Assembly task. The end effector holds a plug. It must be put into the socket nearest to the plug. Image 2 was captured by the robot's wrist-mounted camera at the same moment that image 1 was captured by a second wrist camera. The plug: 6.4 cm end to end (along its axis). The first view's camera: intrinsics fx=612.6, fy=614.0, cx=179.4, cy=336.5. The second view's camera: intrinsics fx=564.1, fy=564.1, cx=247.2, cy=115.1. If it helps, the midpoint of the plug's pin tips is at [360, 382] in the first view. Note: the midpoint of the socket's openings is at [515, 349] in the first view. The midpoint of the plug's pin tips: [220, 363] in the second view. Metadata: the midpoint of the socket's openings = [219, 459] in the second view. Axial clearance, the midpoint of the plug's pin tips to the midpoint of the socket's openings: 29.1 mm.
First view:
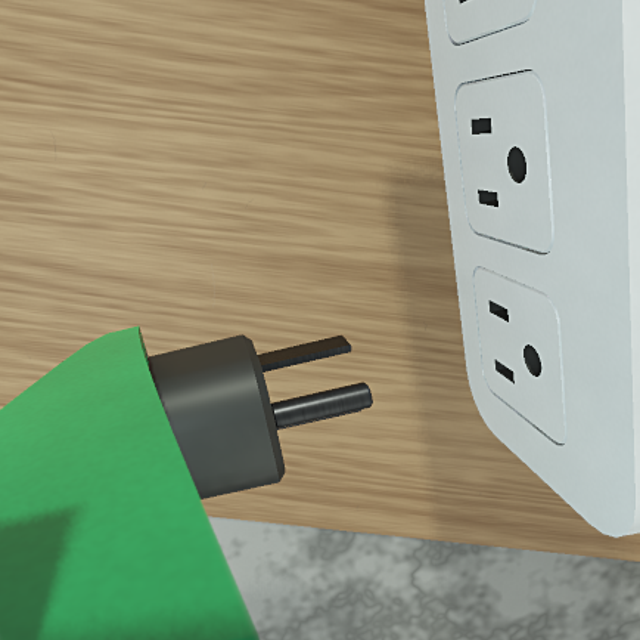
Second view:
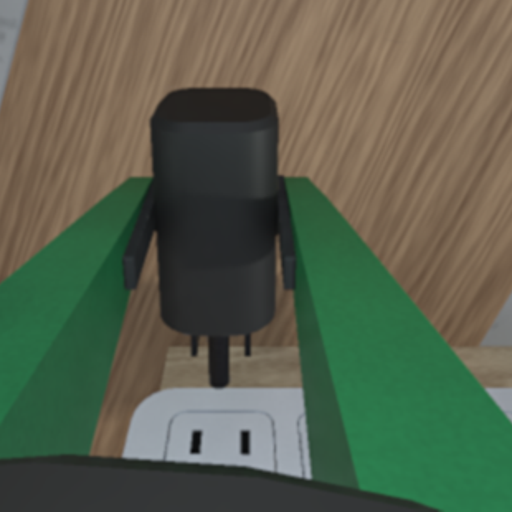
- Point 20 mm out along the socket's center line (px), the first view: [408, 374]
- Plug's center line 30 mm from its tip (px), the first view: [207, 417]
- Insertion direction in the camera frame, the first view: [0.97, -0.23, -0.07]
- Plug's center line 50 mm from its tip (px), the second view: [217, 167]
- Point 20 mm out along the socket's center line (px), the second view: [218, 395]
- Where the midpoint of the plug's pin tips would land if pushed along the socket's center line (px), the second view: [222, 459]
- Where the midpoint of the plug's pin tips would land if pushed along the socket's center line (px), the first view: [514, 347]

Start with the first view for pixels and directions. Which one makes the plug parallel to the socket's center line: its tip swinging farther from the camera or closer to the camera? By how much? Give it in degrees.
0 degrees

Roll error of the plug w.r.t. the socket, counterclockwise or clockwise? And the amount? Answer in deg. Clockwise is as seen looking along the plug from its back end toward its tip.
0 degrees

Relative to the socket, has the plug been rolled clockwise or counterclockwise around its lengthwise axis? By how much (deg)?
0 degrees

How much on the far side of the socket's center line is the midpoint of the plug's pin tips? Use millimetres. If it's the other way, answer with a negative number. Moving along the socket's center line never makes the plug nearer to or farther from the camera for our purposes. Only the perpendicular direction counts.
-0.2
